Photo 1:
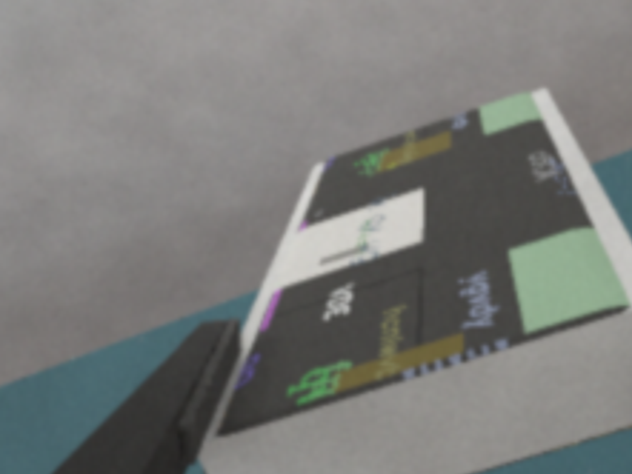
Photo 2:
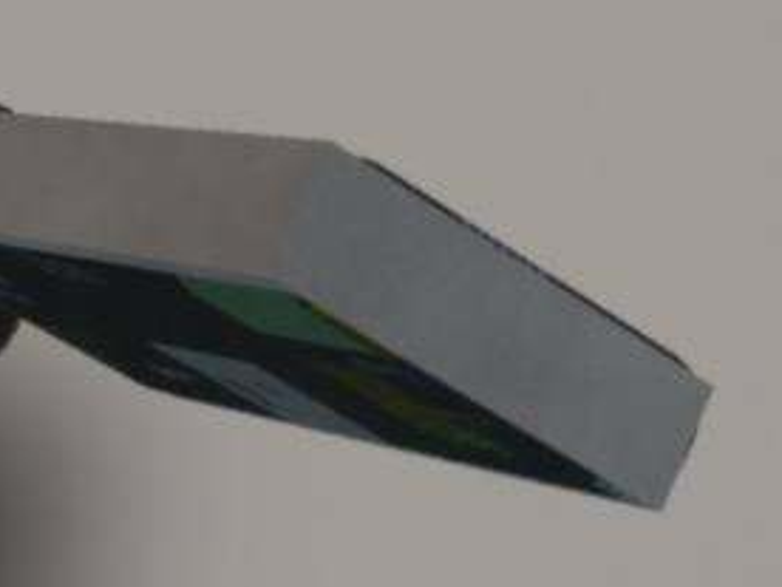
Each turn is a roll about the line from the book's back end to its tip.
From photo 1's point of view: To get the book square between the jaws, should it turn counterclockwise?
No
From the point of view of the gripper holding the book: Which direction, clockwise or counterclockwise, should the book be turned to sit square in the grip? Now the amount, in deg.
Clockwise, 19 deg
